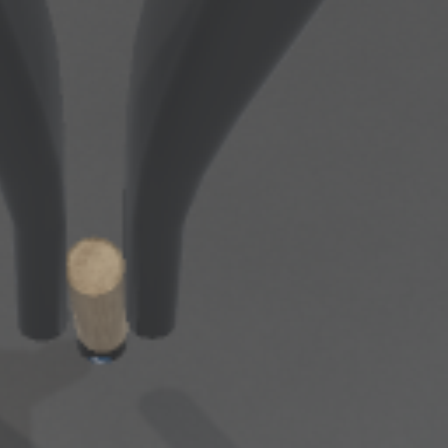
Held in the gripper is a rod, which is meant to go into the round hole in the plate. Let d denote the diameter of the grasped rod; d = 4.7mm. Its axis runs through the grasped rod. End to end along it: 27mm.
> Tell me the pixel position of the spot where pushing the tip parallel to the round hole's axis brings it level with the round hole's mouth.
[101, 356]

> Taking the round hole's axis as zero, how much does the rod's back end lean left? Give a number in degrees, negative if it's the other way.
2

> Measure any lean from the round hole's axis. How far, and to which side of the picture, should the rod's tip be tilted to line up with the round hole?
2° to the left

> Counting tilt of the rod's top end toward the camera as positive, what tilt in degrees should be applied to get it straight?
-18°

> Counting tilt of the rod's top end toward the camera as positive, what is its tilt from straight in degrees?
18°

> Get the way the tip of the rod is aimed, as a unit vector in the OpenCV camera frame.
[0.07, 0.11, 0.99]

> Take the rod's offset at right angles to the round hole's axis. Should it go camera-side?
No.

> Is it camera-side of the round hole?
Yes.

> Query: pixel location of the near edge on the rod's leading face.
[101, 352]

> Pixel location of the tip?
[102, 328]

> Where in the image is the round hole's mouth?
[101, 340]

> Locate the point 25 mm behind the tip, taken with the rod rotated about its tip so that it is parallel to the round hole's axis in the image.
[105, 177]

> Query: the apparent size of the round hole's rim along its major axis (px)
51 px

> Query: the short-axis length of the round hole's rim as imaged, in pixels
45 px

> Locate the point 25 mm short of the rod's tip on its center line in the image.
[94, 269]

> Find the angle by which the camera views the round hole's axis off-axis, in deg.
28 degrees
